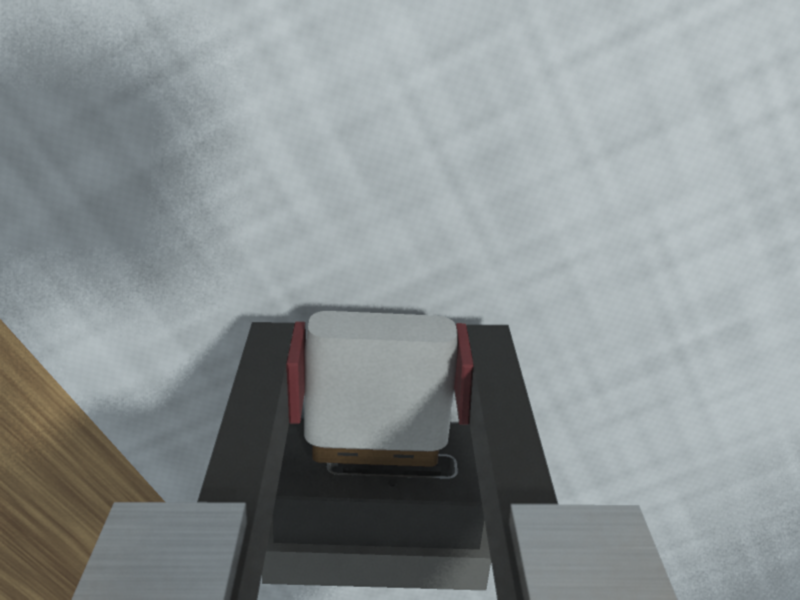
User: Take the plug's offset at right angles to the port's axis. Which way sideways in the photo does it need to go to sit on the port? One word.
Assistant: right

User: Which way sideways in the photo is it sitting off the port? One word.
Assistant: left

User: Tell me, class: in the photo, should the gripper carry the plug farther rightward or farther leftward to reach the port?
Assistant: It should carry it farther rightward.

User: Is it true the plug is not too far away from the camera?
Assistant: Yes

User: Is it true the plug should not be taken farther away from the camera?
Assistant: No
